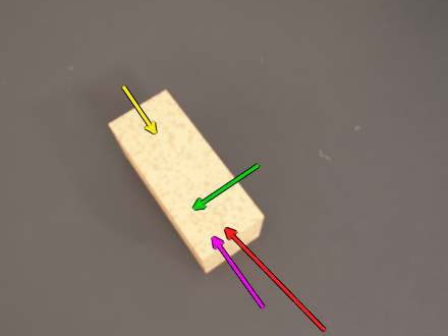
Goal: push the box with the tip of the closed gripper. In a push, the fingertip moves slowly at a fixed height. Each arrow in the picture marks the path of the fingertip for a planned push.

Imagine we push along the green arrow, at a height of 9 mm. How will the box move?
It slides, and turns clockwise by about 30° (seen from above).
